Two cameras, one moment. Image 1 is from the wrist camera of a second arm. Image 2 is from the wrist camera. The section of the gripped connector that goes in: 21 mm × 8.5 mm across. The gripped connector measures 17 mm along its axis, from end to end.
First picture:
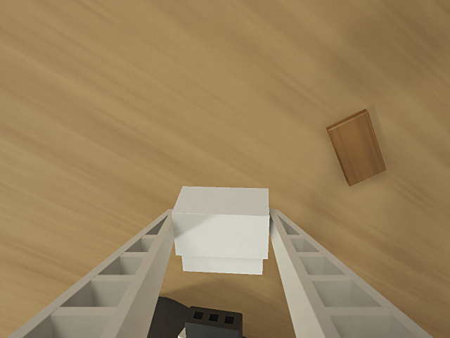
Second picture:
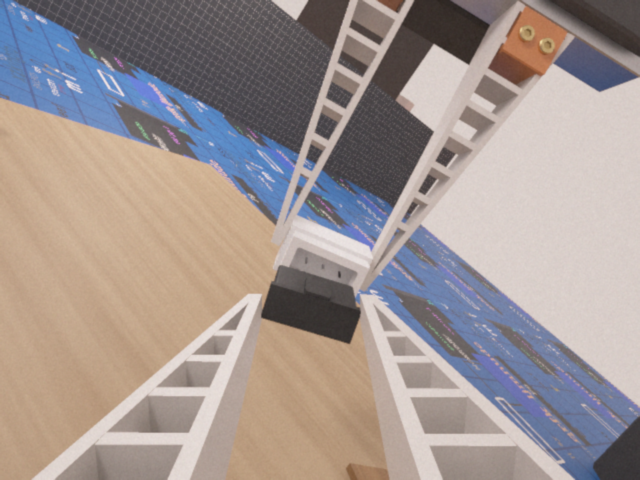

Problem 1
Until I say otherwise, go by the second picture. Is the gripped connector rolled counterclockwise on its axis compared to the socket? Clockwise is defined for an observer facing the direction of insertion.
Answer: yes

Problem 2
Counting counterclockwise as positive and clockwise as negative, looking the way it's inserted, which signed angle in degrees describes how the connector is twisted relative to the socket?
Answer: 6.1°

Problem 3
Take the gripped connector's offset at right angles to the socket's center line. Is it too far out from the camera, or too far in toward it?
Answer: Too far in toward the camera, 3.7 mm.

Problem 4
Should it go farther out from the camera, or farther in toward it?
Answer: Farther out from the camera, 3.7 mm.

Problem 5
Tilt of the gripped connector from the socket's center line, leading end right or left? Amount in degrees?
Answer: 0.0 degrees

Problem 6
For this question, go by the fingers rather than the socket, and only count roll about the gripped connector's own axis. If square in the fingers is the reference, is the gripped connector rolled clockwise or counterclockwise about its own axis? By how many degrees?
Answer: clockwise, 17.2 degrees
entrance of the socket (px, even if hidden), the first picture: (224, 258)
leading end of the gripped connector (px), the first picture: (213, 317)
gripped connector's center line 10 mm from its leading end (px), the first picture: (214, 335)
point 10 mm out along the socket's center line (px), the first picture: (224, 280)
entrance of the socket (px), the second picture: (322, 271)
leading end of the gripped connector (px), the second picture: (312, 289)
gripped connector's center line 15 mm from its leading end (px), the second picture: (311, 311)
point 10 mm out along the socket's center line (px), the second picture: (323, 281)
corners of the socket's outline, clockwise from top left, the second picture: (298, 246), (358, 272), (347, 295), (287, 270)
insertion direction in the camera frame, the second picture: [0.00, -0.25, 0.97]
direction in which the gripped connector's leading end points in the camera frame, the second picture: [0.00, -0.25, 0.97]
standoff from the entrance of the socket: 26.7 mm
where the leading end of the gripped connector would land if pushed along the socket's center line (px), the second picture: (313, 260)
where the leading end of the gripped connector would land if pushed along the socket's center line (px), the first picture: (211, 262)

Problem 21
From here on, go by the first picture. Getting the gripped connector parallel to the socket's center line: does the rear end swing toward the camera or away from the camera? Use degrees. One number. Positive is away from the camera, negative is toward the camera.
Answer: 0.0

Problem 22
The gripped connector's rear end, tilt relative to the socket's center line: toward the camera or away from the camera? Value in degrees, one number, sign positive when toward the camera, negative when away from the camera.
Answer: 0.0
